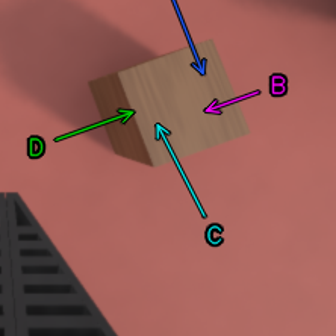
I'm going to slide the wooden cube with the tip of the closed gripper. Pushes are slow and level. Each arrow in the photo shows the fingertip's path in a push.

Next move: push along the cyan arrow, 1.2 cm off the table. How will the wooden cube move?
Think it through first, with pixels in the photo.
The push goes from (204, 216) to (157, 125).
In the photo, it goes mostly up.
The center of mass is at (157, 103). Projected to the push's height, it's at (146, 104).
The push's line passes through the center of mass.
Pushing up, through the center of mass, slides it with almost no turn.
Answer: It slides along with almost no turn.
